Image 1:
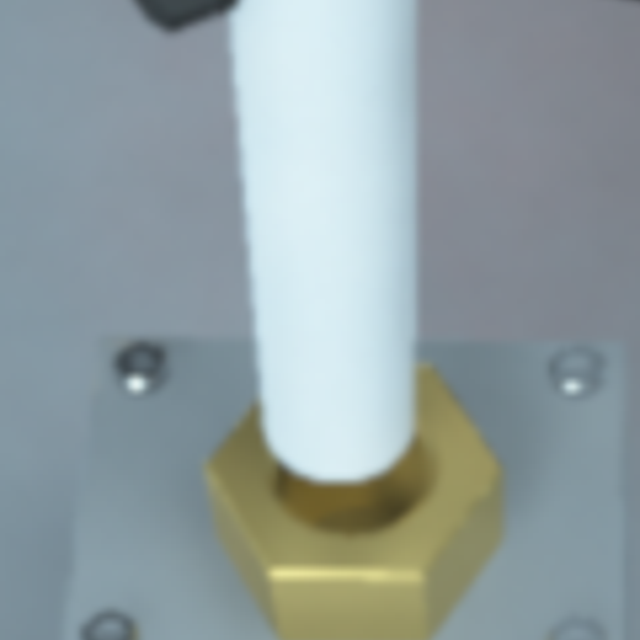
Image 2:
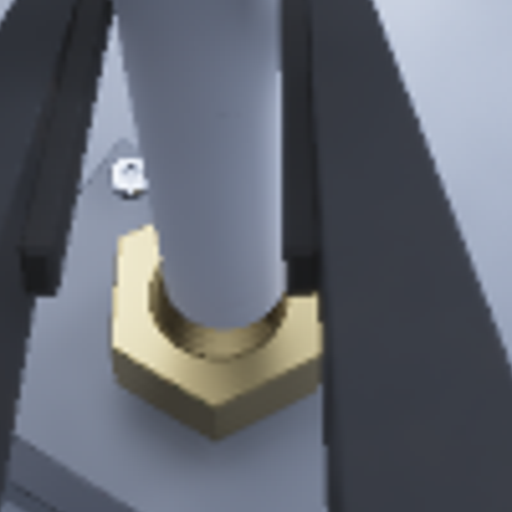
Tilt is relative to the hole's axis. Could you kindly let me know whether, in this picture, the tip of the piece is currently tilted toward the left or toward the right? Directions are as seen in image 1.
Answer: The tip is tilted toward the left.

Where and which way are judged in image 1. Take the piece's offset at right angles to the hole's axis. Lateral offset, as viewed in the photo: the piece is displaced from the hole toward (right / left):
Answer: Left

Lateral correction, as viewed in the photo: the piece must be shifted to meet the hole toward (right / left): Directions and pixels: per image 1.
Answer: Right
